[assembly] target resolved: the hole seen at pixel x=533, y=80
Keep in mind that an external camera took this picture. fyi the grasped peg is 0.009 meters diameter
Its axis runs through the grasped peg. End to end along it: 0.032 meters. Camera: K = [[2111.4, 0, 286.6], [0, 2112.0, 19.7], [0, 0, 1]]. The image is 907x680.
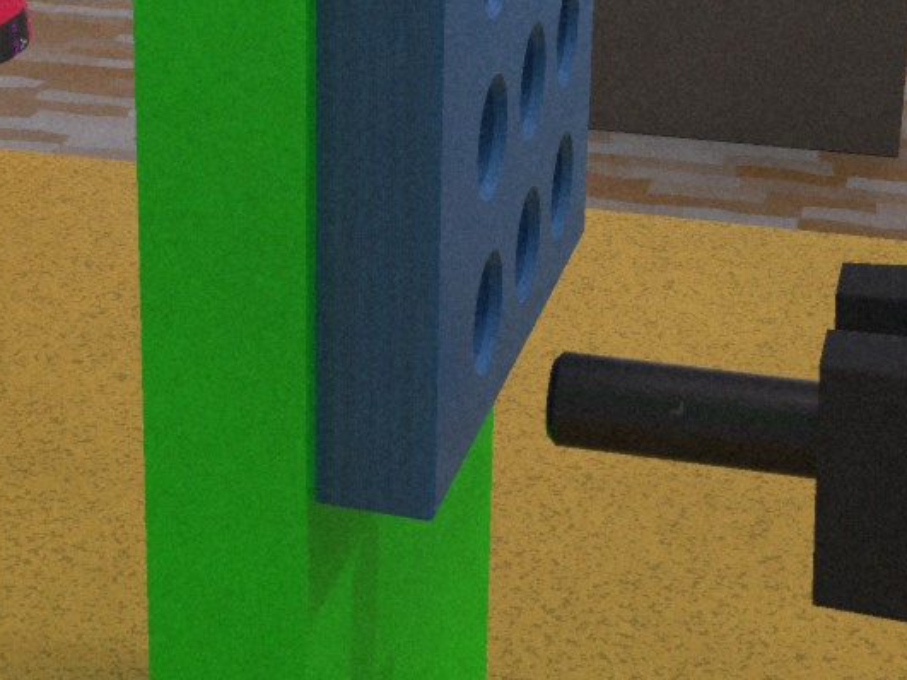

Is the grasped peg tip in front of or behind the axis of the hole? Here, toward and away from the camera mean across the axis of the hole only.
in front
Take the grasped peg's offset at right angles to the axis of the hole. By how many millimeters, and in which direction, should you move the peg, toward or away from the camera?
6.5 mm away from the camera
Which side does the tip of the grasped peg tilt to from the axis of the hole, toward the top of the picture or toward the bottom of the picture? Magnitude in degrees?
1 degree down
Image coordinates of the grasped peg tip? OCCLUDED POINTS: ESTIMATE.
[552, 397]
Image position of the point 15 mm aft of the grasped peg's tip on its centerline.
[711, 416]
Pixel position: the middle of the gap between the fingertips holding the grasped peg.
[828, 425]
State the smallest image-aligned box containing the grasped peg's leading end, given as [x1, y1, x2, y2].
[545, 358, 558, 435]
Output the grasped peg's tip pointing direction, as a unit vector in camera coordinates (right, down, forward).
[-0.96, -0.07, 0.27]
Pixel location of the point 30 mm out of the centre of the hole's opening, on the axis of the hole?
[840, 110]
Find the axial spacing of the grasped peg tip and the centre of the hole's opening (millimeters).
6.4
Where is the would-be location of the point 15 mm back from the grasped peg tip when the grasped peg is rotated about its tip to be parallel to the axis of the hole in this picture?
[710, 420]
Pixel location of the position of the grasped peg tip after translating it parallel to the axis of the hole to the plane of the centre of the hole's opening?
[486, 387]
